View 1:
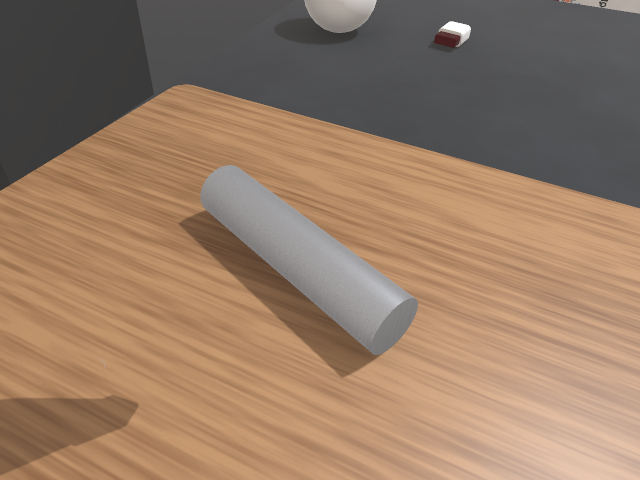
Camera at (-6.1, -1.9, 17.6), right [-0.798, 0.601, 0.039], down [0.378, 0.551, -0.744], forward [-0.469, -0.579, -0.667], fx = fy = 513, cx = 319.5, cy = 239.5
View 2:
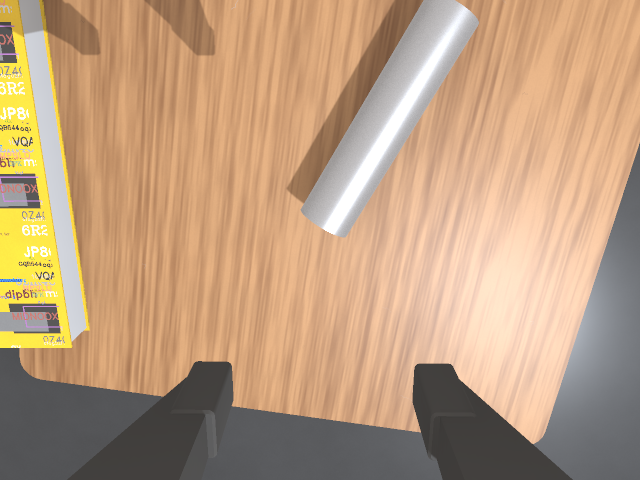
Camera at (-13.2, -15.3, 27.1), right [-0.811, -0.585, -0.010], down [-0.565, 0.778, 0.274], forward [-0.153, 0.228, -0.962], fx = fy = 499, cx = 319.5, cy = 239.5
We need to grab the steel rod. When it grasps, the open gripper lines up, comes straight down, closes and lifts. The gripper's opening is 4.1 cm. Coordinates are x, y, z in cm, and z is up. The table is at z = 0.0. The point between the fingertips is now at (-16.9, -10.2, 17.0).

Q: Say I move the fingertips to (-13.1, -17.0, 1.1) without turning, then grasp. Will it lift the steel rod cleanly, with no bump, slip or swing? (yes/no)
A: no

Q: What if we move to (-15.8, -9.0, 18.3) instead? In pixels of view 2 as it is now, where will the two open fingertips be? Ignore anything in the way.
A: (147, 433) and (347, 435)

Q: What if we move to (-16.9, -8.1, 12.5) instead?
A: (221, 352) and (347, 354)

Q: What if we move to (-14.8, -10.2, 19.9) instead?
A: (100, 414) and (347, 416)

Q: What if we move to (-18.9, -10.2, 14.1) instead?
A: (309, 363) and (450, 365)

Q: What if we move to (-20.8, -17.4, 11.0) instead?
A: (488, 185) and (614, 186)
